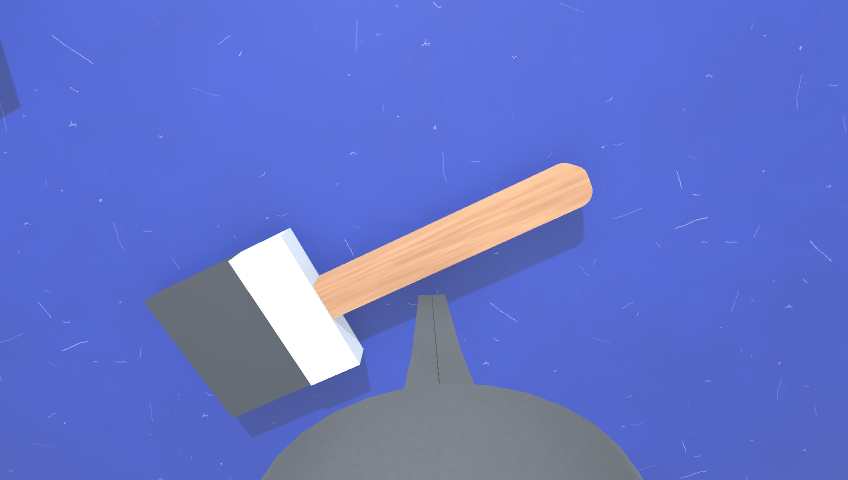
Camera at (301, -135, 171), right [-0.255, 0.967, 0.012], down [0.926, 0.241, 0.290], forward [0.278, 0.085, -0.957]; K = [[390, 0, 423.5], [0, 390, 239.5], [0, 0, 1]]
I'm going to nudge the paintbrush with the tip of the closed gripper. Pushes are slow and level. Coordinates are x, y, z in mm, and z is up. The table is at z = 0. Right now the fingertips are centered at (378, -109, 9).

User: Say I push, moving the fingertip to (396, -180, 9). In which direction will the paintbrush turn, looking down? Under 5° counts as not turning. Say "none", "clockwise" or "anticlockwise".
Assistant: none

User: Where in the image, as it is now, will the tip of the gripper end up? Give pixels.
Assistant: (269, 304)
